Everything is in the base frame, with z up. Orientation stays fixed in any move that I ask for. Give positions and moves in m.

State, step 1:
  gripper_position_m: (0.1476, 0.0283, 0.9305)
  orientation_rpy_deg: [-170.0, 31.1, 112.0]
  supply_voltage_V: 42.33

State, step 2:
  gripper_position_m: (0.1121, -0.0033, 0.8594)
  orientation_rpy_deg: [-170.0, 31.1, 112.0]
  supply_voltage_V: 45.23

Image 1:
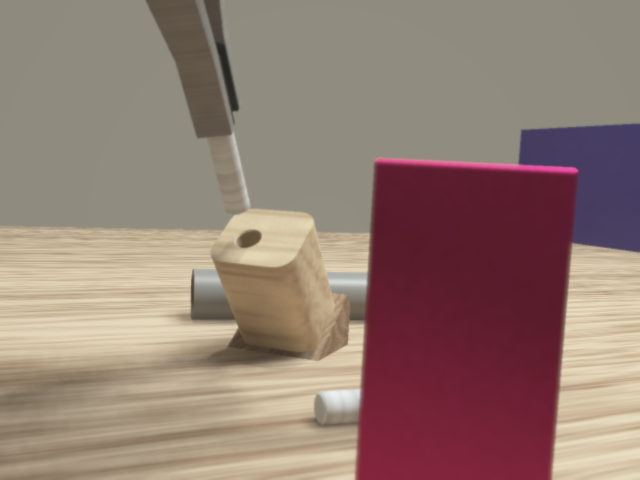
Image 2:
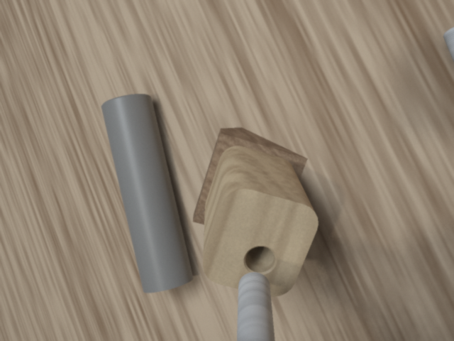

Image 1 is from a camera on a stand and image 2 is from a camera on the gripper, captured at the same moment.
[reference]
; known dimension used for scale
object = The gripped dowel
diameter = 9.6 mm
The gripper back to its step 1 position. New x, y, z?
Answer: (0.1476, 0.0283, 0.9305)
